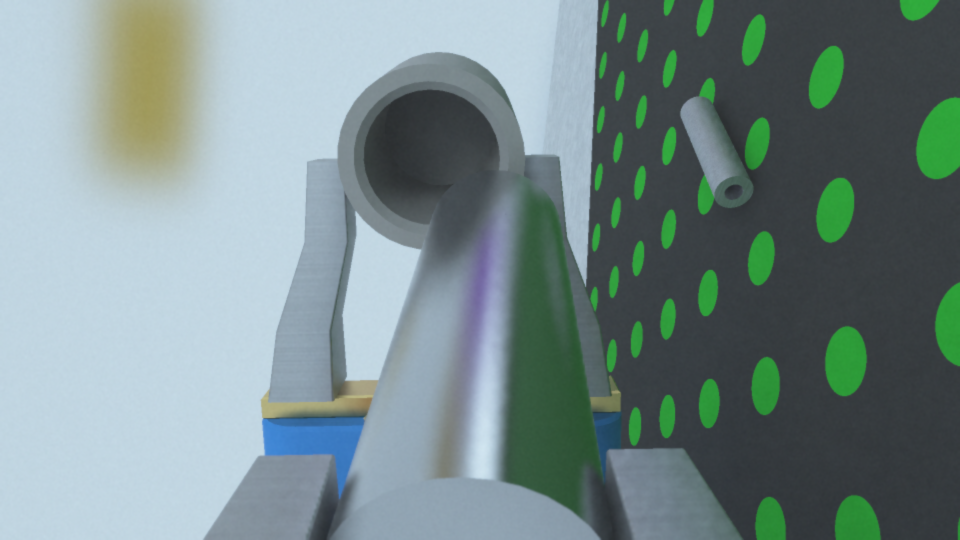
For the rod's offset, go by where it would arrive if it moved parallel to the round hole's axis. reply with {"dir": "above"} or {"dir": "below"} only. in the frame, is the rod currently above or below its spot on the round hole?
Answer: {"dir": "below"}
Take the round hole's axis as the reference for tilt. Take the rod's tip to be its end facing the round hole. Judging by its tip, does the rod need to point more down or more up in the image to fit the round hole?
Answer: down
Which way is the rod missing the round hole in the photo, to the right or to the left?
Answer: It's missing it to the right.
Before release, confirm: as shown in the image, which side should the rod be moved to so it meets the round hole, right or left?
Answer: Left
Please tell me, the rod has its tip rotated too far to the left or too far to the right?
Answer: Too far to the right.
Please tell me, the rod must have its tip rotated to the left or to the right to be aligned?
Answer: To the left.
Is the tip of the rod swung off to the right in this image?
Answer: Yes.
